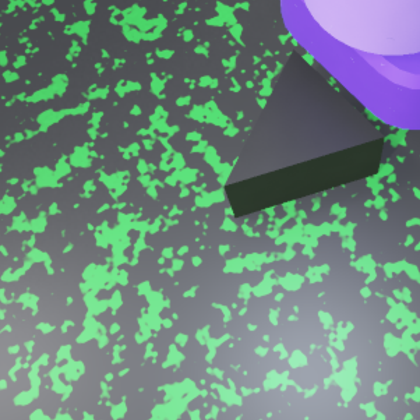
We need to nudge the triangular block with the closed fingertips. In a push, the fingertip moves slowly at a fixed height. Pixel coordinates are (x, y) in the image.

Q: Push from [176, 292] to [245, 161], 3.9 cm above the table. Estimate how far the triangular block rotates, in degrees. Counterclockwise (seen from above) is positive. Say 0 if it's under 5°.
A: -11
